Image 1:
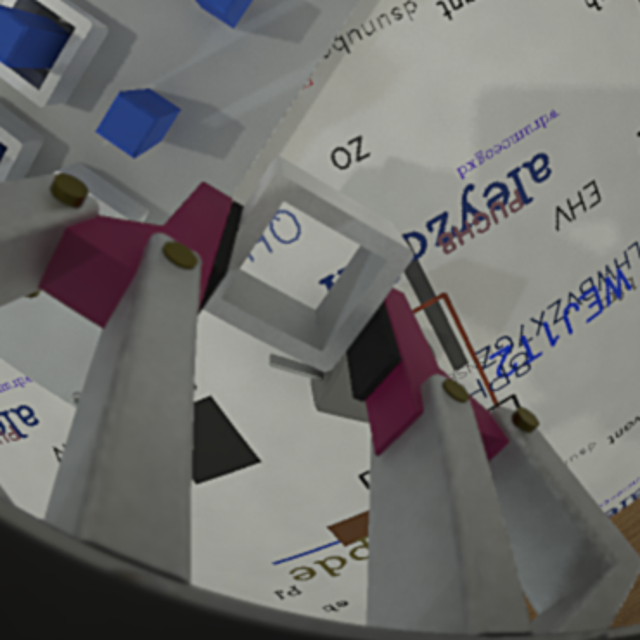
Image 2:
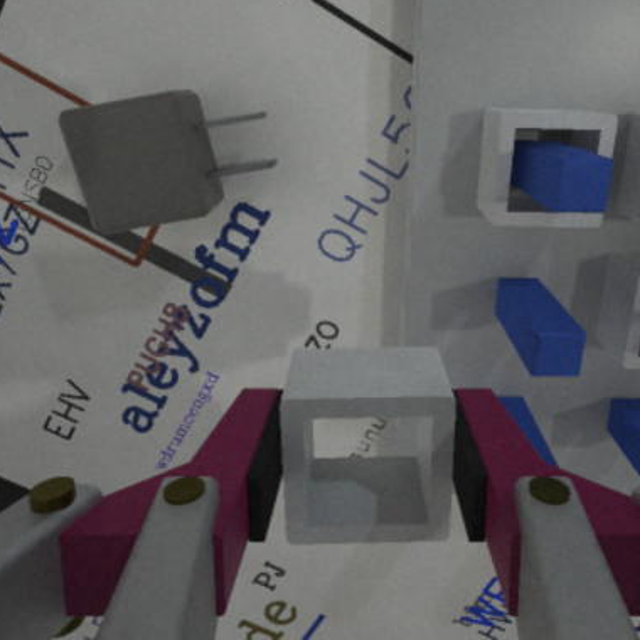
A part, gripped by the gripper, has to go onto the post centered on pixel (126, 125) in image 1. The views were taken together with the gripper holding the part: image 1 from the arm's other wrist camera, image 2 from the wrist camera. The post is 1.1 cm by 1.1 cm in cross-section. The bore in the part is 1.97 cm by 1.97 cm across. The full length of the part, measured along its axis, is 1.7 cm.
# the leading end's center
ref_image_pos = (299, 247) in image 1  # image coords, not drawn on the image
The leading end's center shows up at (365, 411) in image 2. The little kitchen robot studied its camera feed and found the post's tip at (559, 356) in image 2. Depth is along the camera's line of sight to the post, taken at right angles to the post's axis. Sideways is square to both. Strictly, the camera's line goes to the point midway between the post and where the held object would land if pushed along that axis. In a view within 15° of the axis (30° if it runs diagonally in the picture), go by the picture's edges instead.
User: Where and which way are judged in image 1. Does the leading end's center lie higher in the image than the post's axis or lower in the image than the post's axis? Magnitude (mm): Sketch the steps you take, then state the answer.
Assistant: Leading end at (299, 247), post at (126, 125)
Gap along the axis ≈ 18.0 mm
Pushed straight on, it lands at (293, 222)
Its miss has a component of 96.7 px toward the bottom of the picture
Scale that way ≈ 4.44 px/mm
Offset = 96.7 / 4.44 = 21.8 mm
Answer: 21.8 mm lower
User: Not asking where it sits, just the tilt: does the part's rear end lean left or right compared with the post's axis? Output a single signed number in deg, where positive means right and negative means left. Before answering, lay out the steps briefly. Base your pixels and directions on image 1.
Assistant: Leading end at (299, 247)
10 mm back along its center line: (302, 266)
If it were straight, that would be at (304, 265)
The difference has a component of 2.0 px left
At about 5.77 px/mm, that's 2.0 / 5.77 = 0.3 mm
Its rear end leans asin(0.3 / 10) = 2° that way, so its leading end points right
Answer: -2
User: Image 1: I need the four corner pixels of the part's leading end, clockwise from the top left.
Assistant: (276, 153), (394, 223), (320, 330), (205, 267)
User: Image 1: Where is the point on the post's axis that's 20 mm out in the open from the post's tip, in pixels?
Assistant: (99, 135)
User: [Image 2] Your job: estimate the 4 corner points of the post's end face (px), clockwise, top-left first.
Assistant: (540, 336), (583, 337), (577, 375), (535, 374)
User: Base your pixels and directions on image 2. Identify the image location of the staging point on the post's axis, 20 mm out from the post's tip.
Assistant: (599, 411)
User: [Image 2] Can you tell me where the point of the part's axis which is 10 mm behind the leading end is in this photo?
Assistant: (367, 446)
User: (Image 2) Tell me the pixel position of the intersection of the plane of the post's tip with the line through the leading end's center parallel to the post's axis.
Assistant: (364, 362)
